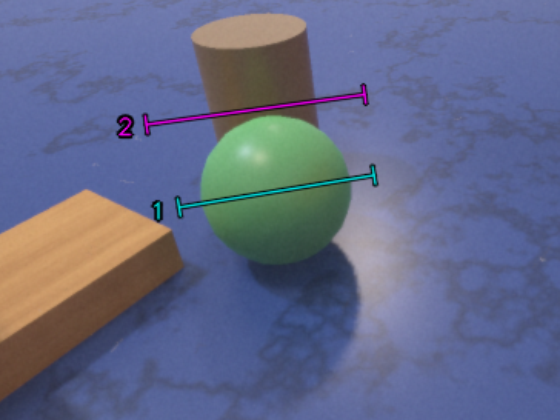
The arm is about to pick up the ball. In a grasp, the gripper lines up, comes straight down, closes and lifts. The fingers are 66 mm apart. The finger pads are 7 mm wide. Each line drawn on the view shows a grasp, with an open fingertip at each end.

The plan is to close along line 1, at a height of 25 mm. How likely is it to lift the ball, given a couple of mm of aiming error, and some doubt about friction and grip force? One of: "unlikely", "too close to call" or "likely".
likely
